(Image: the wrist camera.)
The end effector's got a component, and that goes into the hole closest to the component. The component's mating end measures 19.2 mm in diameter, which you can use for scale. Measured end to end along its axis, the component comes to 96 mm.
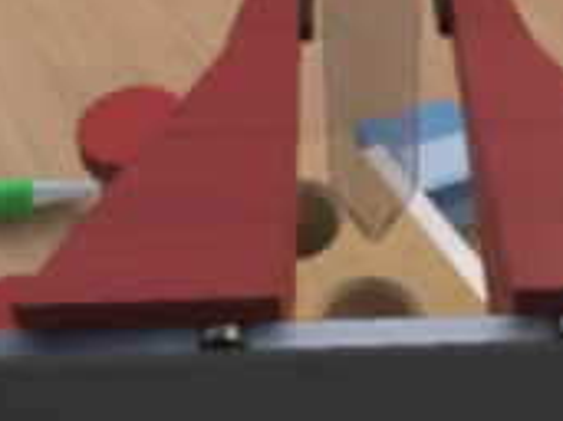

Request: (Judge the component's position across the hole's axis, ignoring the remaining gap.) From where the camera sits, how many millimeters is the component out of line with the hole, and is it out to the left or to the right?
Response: 1.8 mm, to the right
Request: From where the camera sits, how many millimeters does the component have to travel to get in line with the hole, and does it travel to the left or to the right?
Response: 1.8 mm, to the left
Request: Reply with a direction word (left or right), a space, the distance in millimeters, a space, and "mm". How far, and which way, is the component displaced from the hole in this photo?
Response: right 1.8 mm
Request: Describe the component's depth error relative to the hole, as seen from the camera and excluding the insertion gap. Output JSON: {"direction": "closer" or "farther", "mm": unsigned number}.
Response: {"direction": "farther", "mm": 7.1}
